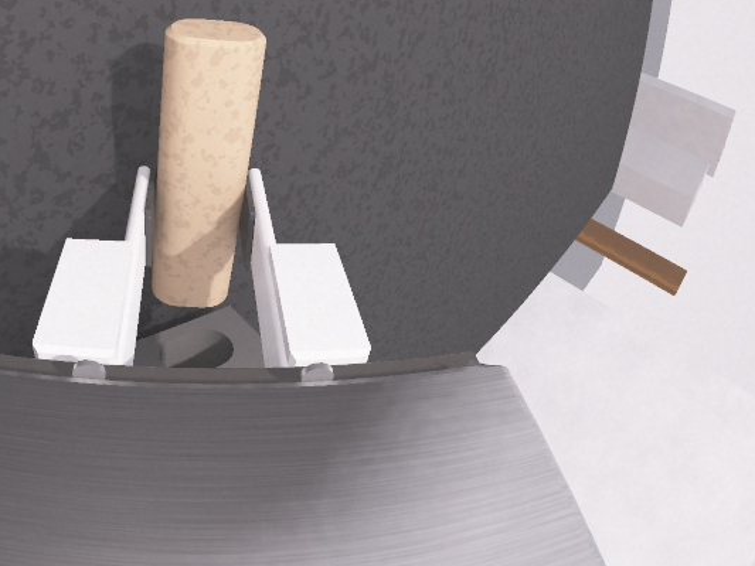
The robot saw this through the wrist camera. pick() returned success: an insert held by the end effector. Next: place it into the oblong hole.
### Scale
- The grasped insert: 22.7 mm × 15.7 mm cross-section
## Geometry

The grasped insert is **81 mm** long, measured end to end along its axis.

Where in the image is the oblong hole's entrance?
[196, 351]
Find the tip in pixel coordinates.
[189, 290]
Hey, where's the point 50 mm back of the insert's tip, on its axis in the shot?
[204, 148]
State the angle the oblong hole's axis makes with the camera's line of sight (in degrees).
42 deg
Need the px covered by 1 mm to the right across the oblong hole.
3.2
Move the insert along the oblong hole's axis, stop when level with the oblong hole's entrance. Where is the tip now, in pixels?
[187, 340]
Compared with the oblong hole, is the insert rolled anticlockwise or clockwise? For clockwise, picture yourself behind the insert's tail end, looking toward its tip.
clockwise
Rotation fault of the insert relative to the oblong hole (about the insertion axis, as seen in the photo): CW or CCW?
CW
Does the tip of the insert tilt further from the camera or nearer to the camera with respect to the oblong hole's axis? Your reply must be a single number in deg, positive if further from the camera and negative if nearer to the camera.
5
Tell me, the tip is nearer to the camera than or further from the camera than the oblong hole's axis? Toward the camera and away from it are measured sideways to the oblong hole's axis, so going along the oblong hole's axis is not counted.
further
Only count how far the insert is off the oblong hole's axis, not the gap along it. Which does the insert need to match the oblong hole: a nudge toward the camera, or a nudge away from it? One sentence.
It needs a nudge toward the camera.
